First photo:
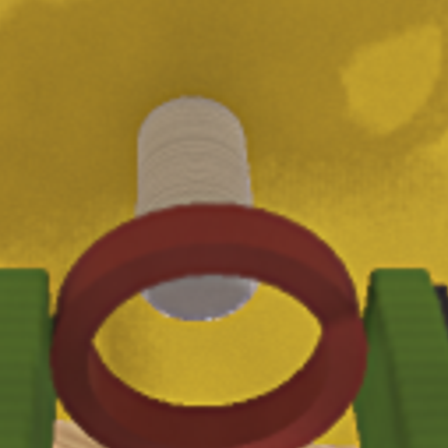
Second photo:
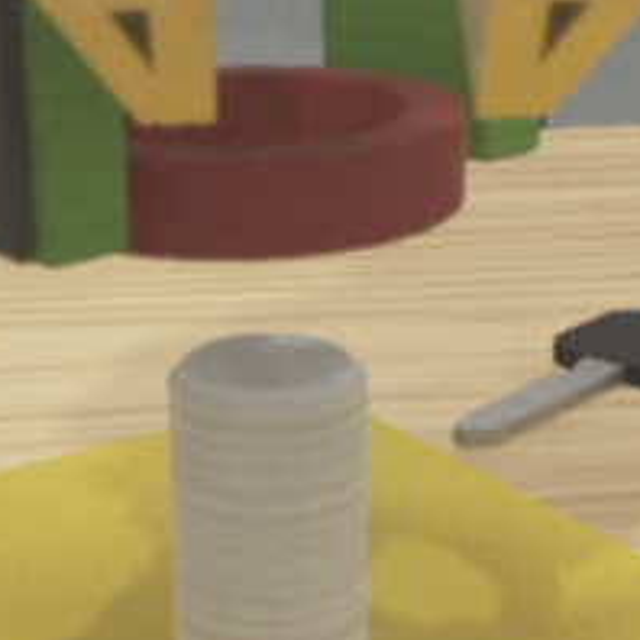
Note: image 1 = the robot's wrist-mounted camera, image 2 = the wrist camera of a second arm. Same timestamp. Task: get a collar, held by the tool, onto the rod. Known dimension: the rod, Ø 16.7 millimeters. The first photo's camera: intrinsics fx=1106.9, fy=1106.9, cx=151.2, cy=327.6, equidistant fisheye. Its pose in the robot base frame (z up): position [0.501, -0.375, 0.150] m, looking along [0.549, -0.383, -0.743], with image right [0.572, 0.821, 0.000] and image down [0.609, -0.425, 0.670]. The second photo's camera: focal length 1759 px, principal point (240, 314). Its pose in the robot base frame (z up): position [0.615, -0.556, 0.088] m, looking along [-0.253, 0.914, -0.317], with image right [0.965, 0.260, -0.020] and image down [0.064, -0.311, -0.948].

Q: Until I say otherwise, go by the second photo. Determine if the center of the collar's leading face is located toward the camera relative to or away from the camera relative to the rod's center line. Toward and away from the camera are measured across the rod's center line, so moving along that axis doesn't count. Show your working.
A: The second photo: leading end at (238, 198), rod at (267, 359)
The first photo: leading end at (207, 325), rod at (198, 281)
Let g be the gap along the axis, d the offset away from the second photo's camera, and s the offset to the right in the second photo
s ≈ -2.1 mm
In the second photo it looks 13.3 mm out along the axis: 0.94 g + 0.34 d = 13.3
In the first photo it looks 5.3 mm out along the axis: 0.64 g - 0.55 d + 0.53 s = 5.3
Solving: g = 12.9 mm, d = 3.4 mm
Final answer: away

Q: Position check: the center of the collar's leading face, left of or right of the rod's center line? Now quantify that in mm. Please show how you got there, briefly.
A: Leading end at (238, 198), rod at (267, 359)
Gap along the axis ≈ 12.9 mm
Pushed straight on, it lands at (241, 346)
Its miss has a component of 25.1 px left
Scale that way ≈ 11.97 px/mm
Offset = 25.1 / 11.97 = 2.1 mm
Final answer: 2.1 mm left

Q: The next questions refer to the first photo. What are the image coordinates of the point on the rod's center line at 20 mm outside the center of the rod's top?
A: (203, 389)

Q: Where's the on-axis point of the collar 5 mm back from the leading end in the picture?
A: (208, 354)

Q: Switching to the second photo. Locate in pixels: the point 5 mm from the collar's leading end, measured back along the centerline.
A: (237, 138)

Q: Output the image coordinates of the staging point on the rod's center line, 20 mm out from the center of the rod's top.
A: (263, 121)

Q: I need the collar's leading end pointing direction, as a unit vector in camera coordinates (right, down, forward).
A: [0.02, 0.95, 0.32]

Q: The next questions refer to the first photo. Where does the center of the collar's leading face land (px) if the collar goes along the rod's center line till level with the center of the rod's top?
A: (203, 258)
